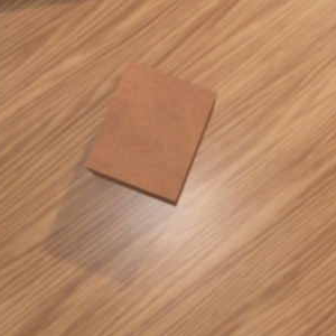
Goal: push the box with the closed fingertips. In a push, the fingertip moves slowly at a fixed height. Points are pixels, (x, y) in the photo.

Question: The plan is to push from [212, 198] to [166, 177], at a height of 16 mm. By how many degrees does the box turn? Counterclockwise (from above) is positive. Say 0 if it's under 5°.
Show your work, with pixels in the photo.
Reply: In the photo, it goes mostly left.
The center of mass is at [153, 135]. Projected to the push's height, it's at [154, 139].
The push's line passes below the center of mass.
Pushing left, below the center of mass, turns it clockwise.
Answer: -24
